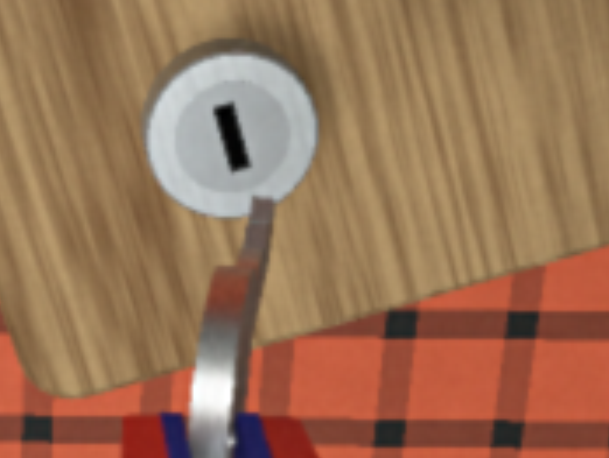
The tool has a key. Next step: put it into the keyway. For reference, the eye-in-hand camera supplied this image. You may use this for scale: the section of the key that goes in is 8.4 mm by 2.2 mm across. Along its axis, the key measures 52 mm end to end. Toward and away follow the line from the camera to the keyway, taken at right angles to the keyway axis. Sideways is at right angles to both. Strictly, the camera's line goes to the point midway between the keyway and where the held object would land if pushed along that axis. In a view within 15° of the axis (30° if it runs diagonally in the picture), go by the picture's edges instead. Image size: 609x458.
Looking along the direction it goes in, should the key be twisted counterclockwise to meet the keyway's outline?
Yes.
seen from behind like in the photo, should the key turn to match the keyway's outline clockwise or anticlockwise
anticlockwise
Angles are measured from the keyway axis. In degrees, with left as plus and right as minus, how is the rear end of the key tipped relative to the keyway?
+14°
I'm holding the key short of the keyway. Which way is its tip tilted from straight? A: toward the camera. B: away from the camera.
A
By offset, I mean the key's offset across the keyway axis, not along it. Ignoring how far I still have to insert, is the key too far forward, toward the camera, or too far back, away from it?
It's too far forward.
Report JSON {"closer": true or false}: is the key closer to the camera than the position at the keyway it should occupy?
{"closer": true}
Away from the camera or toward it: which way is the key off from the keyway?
toward
